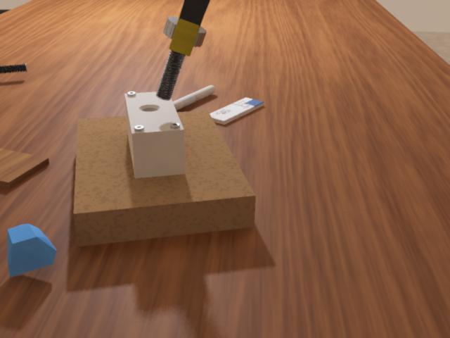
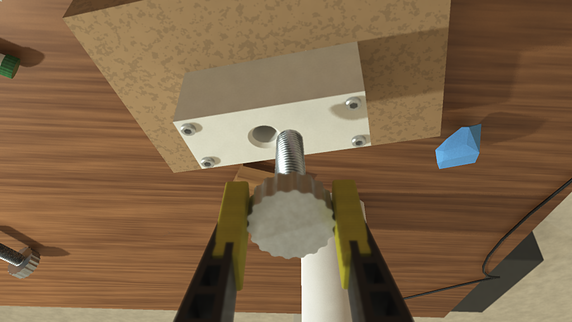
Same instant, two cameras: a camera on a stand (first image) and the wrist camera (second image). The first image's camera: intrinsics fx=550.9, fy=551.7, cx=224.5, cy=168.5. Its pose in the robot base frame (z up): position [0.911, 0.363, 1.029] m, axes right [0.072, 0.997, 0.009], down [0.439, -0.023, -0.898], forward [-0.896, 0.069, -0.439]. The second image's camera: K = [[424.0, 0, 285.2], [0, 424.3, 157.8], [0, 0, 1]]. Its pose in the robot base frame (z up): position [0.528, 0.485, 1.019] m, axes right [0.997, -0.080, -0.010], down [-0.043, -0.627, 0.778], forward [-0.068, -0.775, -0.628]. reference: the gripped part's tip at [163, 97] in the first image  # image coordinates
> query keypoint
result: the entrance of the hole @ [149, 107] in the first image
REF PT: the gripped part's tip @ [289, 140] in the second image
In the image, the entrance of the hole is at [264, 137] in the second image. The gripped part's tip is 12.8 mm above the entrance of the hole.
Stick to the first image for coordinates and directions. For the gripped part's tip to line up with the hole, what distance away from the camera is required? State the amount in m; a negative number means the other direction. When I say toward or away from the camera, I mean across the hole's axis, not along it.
0.013
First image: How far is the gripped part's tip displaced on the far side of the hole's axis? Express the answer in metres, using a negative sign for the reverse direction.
-0.013
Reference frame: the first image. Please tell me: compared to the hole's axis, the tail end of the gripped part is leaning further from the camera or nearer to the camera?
Nearer
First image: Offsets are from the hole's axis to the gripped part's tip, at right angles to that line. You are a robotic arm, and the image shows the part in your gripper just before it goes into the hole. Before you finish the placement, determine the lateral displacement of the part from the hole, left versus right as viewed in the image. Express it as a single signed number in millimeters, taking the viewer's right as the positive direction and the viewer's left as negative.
+10 mm
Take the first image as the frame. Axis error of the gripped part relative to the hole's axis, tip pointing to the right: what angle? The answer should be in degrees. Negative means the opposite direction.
-19.5
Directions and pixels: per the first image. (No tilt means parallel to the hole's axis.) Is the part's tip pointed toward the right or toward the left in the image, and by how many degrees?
Toward the left, 19.5°
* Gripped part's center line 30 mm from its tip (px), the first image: [175, 59]
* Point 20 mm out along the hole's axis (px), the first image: [148, 82]
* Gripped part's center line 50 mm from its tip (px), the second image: [290, 213]
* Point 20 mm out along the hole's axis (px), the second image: [263, 170]
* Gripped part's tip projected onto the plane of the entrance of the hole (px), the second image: [289, 119]
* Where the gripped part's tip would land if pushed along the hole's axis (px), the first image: [163, 113]
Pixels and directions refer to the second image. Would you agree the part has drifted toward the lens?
Yes
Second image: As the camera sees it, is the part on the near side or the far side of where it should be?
the near side
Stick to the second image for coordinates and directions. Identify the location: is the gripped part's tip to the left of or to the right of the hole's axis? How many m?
Right, 0.011 m
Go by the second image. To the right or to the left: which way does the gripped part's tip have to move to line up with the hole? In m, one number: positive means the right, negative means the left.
-0.011
